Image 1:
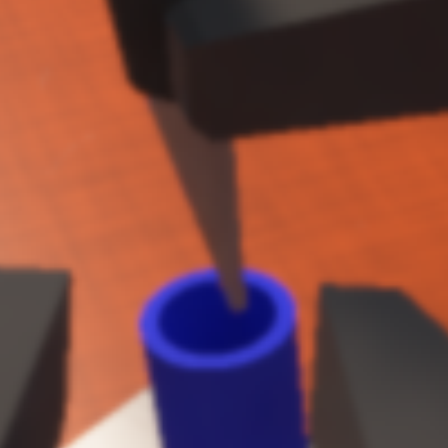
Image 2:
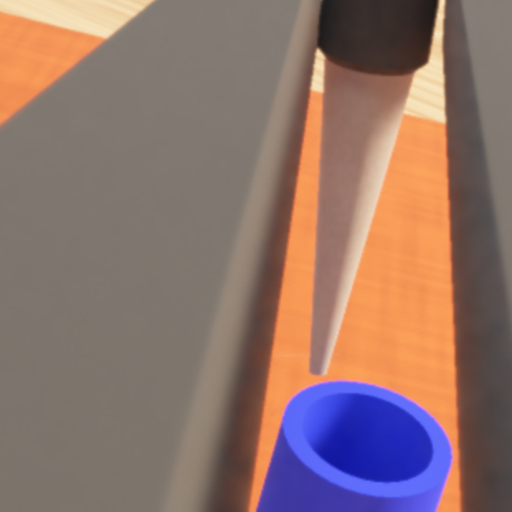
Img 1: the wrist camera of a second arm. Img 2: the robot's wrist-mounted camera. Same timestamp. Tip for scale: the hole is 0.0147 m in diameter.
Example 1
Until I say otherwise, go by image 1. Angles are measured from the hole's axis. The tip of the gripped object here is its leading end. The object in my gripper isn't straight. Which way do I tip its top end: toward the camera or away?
Away from the camera.
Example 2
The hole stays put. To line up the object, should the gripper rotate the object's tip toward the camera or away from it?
Rotate the tip 6.8° toward the camera.
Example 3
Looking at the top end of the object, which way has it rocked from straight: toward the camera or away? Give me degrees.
Toward the camera, 6.8°
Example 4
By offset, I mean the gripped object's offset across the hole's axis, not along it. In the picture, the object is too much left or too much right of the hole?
Too much right
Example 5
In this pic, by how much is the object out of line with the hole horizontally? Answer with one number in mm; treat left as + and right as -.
-2.6 mm
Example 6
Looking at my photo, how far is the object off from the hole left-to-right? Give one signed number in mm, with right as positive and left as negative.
+2.6 mm
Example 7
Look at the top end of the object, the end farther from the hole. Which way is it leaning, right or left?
Left
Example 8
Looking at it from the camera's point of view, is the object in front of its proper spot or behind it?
front
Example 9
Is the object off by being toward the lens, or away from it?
Toward the lens, 6.9 mm.
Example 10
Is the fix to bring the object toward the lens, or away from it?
Away from the lens, 6.9 mm.
